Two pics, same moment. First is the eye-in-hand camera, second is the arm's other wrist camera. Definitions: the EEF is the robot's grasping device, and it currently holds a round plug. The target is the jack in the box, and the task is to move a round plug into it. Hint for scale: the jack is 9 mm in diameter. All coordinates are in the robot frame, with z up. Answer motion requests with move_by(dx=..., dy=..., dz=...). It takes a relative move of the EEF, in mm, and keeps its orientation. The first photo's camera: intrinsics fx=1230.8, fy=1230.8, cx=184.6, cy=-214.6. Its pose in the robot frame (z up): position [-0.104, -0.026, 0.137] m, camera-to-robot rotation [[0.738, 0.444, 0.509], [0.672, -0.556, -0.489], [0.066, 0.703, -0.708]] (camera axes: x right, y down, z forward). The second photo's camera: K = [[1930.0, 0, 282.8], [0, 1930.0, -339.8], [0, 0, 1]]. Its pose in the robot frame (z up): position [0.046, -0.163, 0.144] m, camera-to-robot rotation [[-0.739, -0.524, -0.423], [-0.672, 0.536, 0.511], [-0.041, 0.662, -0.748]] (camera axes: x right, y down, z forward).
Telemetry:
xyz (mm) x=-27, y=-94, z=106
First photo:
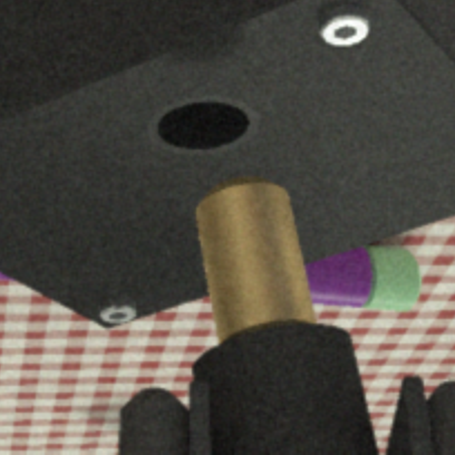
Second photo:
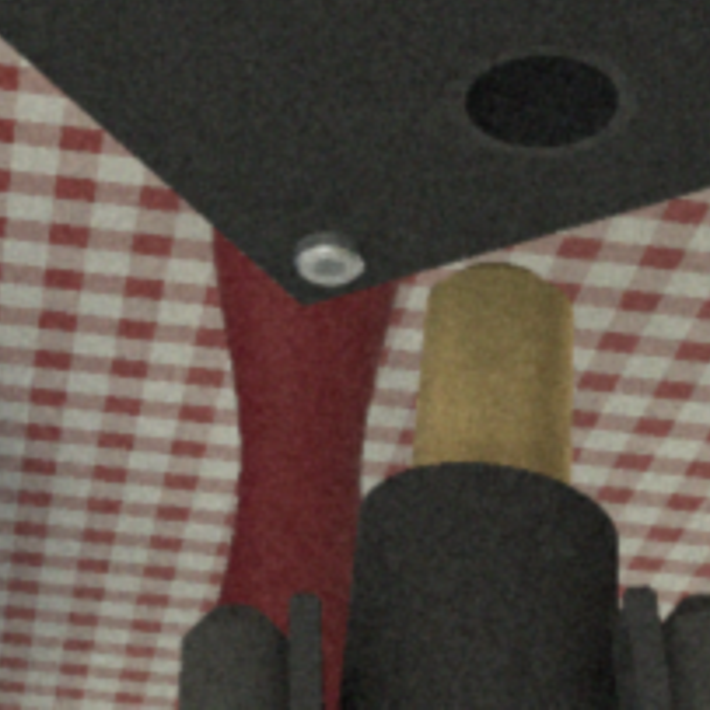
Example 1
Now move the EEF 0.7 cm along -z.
move_by(dx=0, dy=0, dz=-7)

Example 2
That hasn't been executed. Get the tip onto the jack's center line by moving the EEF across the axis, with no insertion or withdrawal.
move_by(dx=2, dy=-5, dz=0)
